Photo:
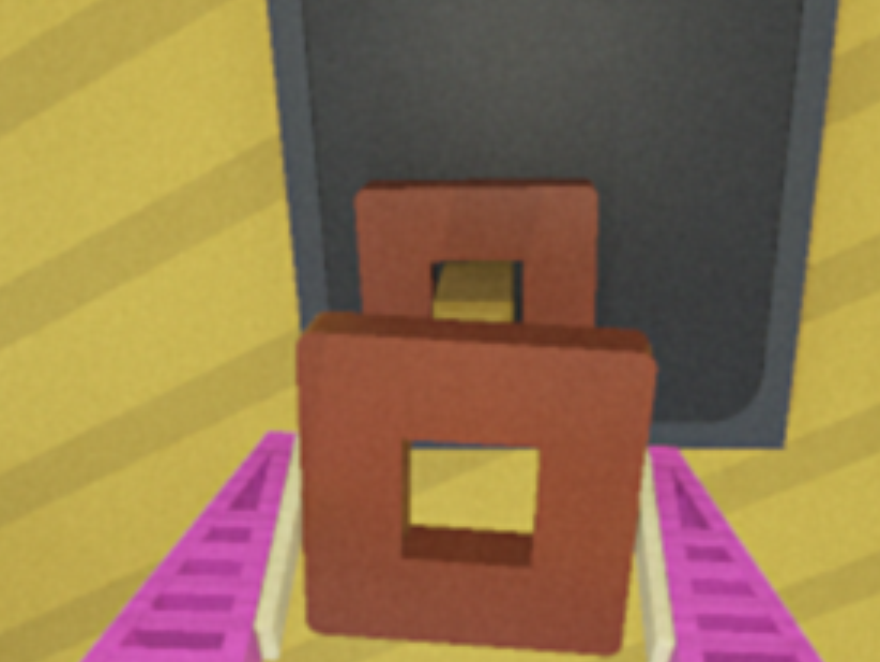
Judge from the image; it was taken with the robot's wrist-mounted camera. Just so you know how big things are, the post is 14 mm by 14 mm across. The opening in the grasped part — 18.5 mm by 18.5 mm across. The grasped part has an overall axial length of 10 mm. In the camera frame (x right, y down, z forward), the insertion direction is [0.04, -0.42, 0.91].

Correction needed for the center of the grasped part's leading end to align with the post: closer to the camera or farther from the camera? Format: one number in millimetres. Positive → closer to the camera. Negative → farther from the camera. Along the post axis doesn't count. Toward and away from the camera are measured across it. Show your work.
Leading end at (473, 472), post at (472, 342)
Gap along the axis ≈ 37.5 mm
Pushed straight on, it lands at (483, 381)
Its miss has a component of 37.3 px farther from the camera
Scale that way ≈ 5.21 px/mm
Offset = 37.3 / 5.21 = 7.2 mm
Final answer: 7.2
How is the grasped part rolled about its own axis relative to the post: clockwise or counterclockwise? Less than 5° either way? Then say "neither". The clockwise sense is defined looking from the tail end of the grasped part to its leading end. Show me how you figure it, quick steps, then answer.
Across its leading end, its midline runs from (317, 461) to (632, 483)
Matched to the post, that would run from (317, 470) to (633, 474)
So it's rolled about 3° clockwise
Final answer: neither
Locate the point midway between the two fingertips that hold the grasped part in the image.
(472, 456)
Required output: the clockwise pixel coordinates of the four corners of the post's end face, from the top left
(441, 313), (502, 313), (503, 370), (444, 371)
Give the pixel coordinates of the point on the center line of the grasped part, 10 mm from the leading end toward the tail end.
(468, 503)
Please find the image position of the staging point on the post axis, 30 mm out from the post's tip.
(463, 406)
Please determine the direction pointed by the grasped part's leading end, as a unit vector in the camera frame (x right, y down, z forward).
[0.07, -0.40, 0.91]
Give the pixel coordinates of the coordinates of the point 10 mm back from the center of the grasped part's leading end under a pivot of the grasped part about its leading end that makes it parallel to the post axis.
(470, 504)
